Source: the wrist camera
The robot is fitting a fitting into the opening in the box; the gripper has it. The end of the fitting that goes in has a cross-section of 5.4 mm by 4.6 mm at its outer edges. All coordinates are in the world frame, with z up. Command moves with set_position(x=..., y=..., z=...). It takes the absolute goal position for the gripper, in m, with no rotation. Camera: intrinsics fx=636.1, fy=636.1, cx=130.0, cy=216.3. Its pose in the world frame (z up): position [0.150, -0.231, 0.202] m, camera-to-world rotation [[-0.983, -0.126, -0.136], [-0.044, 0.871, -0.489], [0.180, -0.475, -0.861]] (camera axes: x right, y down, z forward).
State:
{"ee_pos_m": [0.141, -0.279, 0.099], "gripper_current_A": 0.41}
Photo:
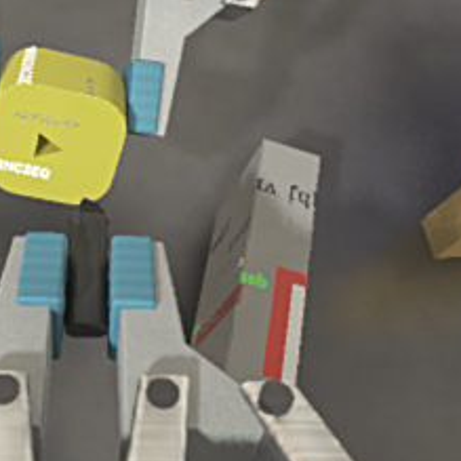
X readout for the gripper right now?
0.141 m

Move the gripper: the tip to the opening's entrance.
set_position(x=0.151, y=-0.295, z=0.093)
